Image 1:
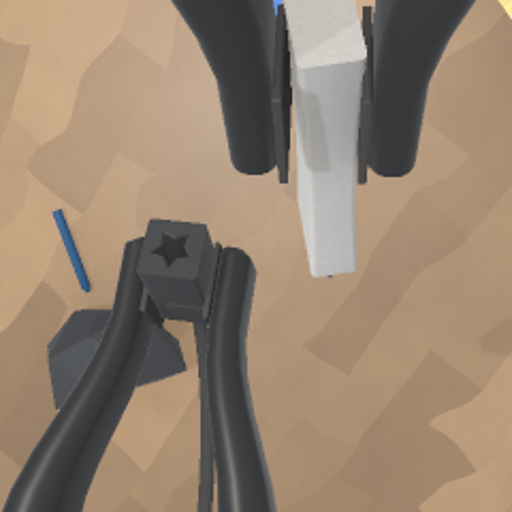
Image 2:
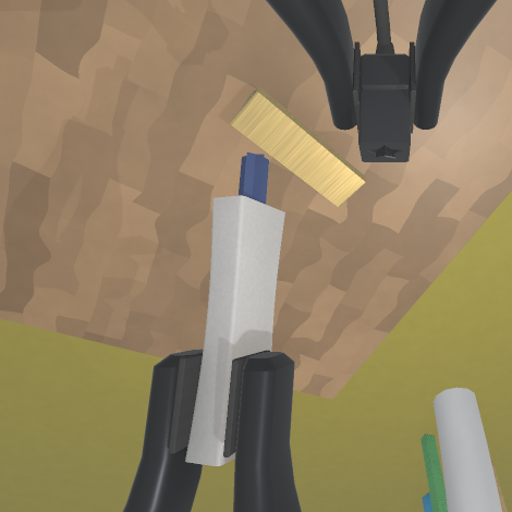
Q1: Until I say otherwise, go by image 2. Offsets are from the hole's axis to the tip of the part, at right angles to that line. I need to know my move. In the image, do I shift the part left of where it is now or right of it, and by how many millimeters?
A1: Right of it, 31.0 mm

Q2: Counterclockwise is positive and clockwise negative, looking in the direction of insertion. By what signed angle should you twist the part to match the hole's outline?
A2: -17°
